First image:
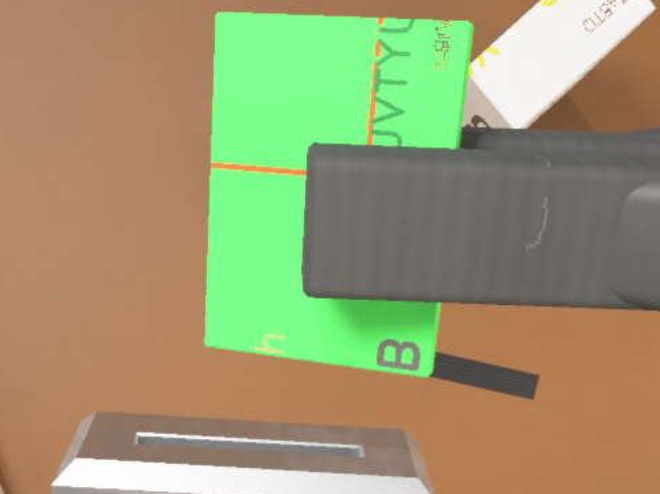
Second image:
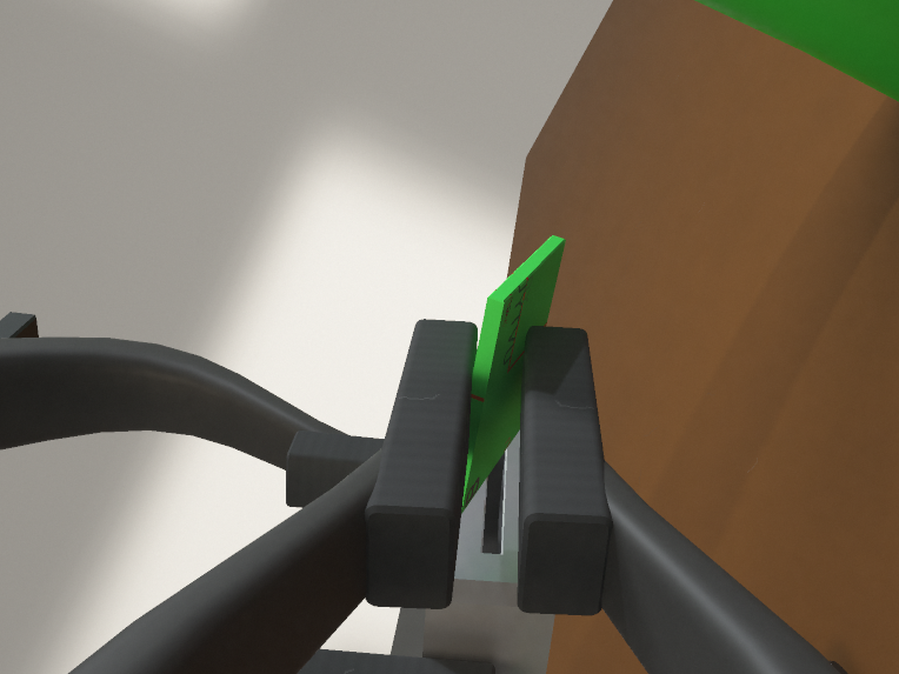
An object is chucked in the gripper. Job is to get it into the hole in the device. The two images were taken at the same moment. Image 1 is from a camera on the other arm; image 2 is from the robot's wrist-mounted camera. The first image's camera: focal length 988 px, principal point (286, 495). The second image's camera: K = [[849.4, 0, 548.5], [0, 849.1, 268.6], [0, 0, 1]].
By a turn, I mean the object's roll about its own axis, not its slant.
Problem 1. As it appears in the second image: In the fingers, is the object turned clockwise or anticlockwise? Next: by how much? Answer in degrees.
Clockwise, 19.9°
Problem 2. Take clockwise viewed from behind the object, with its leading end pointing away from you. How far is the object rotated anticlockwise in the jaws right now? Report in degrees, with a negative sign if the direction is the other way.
-19.9
